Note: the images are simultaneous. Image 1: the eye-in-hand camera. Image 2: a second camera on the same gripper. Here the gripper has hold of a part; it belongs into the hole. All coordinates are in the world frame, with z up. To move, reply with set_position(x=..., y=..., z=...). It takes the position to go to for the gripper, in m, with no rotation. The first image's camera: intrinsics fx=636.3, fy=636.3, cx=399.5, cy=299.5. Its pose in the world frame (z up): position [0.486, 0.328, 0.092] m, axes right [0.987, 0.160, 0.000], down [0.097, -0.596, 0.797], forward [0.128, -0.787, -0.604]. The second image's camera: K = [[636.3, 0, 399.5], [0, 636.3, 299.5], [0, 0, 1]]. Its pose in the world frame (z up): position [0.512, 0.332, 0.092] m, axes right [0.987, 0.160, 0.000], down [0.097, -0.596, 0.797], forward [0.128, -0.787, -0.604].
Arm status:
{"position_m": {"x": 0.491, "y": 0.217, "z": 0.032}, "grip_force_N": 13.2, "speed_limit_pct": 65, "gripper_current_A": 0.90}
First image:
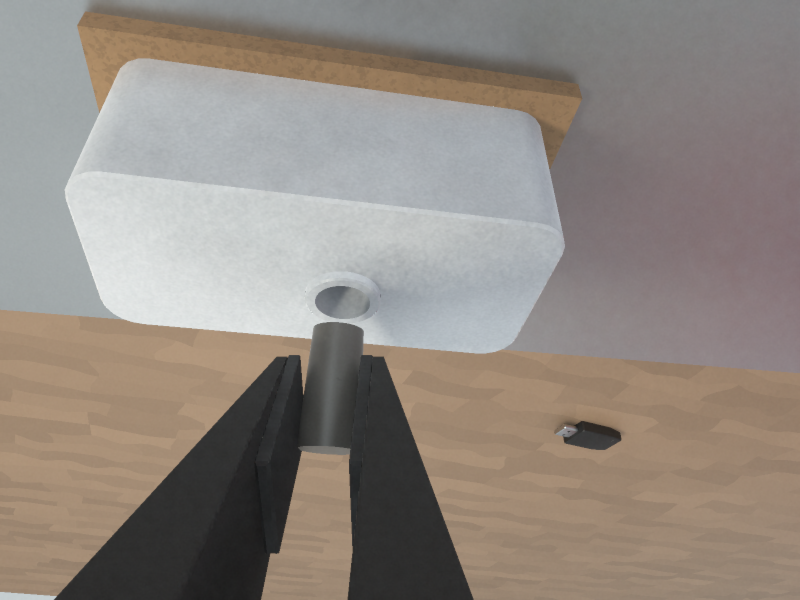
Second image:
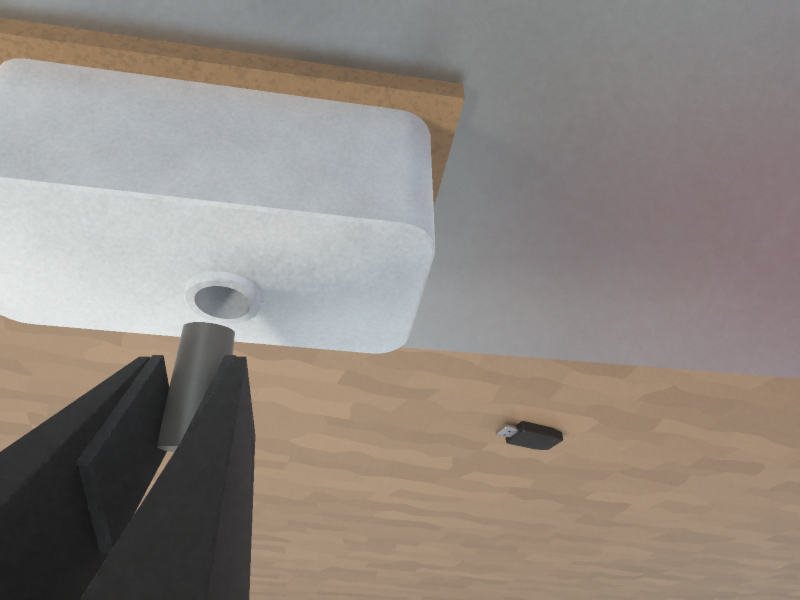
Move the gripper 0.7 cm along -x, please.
set_position(x=0.484, y=0.217, z=0.032)
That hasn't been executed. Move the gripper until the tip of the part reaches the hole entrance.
set_position(x=0.492, y=0.212, z=0.022)
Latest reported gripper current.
0.90 A
